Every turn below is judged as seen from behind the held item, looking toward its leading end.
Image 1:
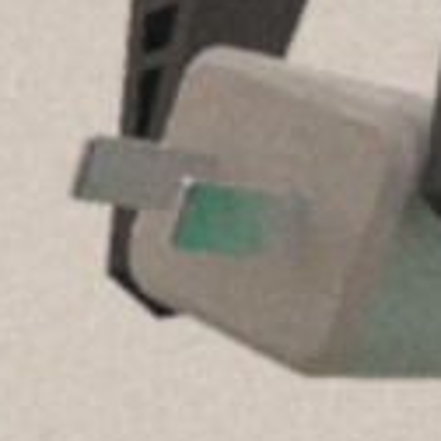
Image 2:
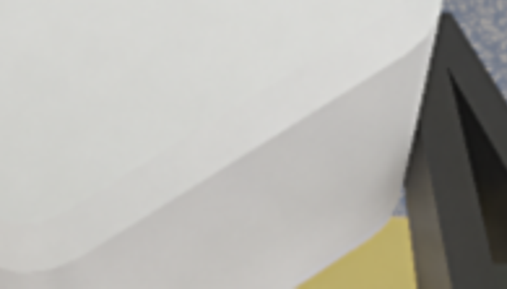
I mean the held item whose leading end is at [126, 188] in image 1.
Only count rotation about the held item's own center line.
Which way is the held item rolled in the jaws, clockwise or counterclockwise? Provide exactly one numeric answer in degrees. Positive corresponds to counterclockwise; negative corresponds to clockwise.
31.5

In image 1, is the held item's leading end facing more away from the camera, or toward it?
toward

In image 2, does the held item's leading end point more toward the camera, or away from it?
away

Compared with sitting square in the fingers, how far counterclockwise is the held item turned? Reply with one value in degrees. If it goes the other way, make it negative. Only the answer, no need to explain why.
31.5
